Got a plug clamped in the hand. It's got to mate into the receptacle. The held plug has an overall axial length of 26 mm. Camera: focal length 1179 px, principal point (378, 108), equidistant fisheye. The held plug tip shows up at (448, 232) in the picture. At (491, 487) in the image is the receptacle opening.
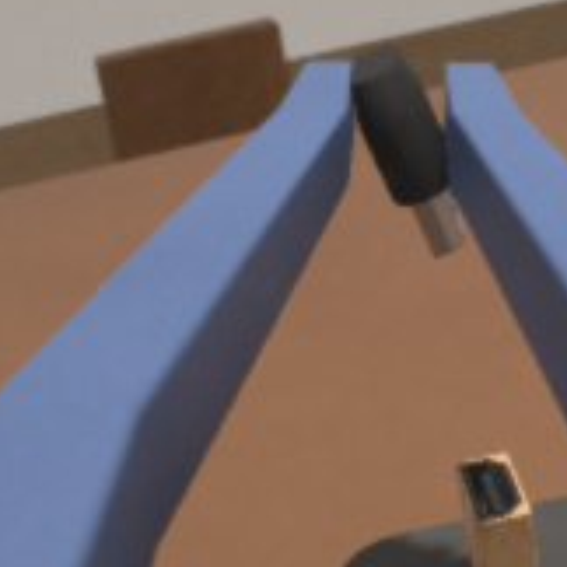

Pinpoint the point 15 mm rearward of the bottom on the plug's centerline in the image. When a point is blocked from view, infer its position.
(406, 138)
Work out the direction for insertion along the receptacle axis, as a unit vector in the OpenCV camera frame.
[0.17, 0.95, 0.24]
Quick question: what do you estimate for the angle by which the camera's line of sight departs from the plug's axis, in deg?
67.3°
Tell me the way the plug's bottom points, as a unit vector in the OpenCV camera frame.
[0.40, 0.88, 0.27]
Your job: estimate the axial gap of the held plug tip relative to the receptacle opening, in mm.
40.5 mm
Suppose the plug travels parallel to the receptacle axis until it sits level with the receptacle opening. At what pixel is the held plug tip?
(488, 477)
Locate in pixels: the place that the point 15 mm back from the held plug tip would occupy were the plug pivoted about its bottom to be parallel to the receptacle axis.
(431, 129)
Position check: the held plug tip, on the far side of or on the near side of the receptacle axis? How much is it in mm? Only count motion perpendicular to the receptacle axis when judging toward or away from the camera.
Far side, 2.9 mm
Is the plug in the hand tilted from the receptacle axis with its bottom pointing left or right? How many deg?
Right, 13.6°
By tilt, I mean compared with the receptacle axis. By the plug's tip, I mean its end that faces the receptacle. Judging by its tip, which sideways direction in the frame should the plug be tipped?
Left
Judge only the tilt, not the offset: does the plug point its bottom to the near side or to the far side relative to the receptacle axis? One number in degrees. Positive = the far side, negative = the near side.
2.7
